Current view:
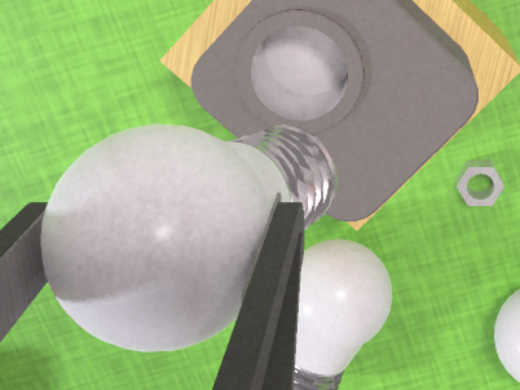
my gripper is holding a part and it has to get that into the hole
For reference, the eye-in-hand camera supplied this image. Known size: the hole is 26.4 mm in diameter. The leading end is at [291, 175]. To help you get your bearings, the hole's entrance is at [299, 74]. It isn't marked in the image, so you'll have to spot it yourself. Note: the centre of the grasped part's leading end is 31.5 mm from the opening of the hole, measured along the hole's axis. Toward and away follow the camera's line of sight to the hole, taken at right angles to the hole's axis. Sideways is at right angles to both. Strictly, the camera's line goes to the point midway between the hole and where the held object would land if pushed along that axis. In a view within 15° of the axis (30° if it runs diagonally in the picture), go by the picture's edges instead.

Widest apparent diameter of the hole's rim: 98 px
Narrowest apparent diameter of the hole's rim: 92 px
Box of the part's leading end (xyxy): [249, 128, 335, 222]
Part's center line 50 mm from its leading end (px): [172, 231]
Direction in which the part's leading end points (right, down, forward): [0.33, -0.15, 0.93]
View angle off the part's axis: 30 deg
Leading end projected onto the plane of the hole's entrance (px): [304, 134]

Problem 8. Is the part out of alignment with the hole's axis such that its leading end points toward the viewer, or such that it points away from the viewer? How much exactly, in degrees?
0 deg

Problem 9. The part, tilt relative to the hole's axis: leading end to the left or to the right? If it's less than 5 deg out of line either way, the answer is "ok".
Right

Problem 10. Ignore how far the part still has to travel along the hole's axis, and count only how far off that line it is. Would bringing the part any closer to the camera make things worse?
No

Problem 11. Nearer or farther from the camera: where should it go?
nearer

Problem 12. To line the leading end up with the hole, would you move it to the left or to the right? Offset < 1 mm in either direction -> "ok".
Left

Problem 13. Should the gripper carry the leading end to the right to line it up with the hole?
No
